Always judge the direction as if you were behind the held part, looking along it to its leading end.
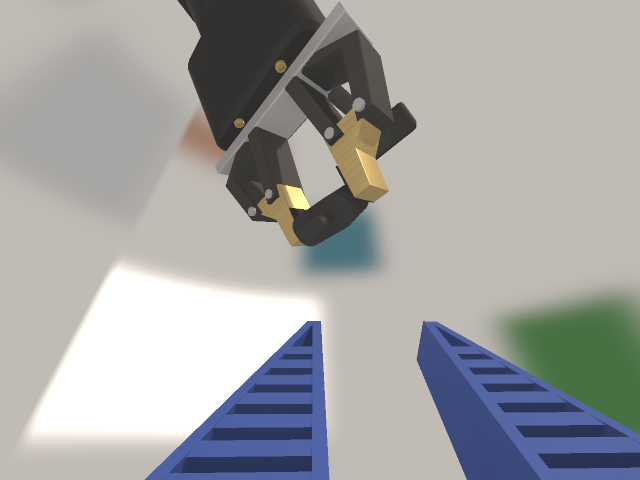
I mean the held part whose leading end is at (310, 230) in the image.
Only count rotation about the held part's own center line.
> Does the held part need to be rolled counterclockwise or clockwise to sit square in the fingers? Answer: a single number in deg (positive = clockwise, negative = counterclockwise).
5
